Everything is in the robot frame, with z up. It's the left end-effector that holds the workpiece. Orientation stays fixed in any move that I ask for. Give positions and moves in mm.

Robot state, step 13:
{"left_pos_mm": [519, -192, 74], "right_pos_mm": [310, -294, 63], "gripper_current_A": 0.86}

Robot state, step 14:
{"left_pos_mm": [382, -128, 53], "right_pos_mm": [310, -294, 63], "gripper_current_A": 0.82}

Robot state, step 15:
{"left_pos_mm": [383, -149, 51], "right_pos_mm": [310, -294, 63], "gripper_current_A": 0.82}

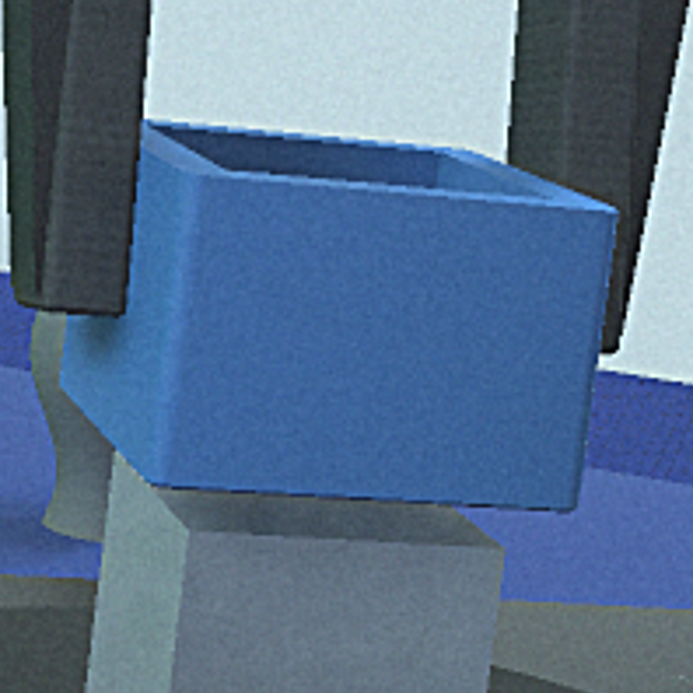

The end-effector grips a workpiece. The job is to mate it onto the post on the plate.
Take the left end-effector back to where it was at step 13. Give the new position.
[519, -192, 74]
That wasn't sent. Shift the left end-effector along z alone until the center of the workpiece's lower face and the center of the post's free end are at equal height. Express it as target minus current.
[0, 0, -4]
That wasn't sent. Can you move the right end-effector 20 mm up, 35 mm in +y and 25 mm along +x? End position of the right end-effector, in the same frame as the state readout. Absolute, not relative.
[335, -259, 83]
